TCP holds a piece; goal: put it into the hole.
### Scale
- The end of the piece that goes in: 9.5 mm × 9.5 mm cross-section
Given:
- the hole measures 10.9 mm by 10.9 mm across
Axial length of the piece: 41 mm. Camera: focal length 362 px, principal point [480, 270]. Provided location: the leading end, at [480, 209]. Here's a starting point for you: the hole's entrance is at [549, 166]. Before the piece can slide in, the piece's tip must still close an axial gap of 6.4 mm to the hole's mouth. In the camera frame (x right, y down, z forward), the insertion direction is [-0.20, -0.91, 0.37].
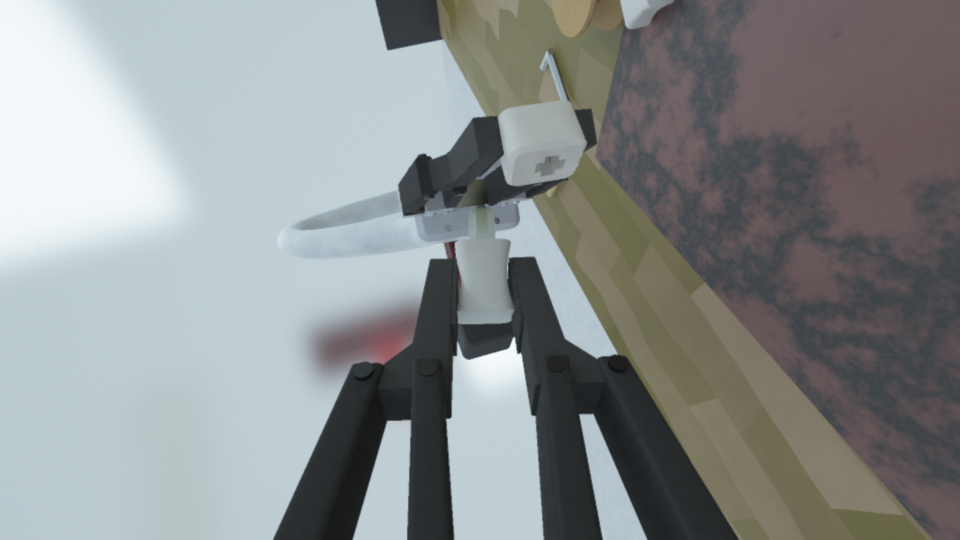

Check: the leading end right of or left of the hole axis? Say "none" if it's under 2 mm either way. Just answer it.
Left

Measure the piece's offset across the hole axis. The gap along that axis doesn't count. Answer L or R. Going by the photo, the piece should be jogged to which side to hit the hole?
R

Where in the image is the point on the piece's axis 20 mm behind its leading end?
[482, 259]

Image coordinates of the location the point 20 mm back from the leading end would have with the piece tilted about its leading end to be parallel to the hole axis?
[492, 257]

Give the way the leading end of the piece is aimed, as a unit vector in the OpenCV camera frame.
[-0.03, -0.94, 0.34]

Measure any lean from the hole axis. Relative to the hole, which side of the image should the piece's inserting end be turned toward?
Left

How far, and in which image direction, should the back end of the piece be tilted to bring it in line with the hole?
10° to the right

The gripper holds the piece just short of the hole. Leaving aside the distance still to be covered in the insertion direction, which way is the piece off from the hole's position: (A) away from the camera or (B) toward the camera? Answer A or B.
A

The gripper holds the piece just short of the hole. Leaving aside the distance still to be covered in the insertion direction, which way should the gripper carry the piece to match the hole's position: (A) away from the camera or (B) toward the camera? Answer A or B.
B

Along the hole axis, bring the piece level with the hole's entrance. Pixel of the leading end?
[477, 195]
